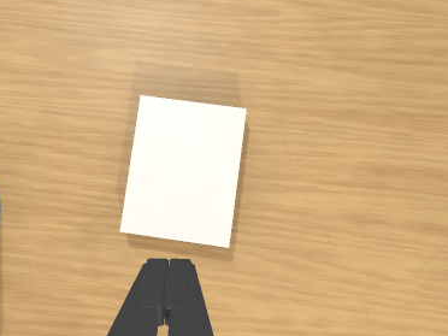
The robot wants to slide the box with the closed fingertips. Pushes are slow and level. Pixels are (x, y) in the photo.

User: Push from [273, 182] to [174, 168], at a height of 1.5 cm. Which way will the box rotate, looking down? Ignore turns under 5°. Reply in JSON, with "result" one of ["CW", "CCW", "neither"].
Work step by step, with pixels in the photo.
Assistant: In the photo, it goes mostly left.
The center of mass is at [184, 170].
The push's line passes through the center of mass.
Pushing left, through the center of mass, slides it with almost no turn.
Answer: {"result": "neither"}
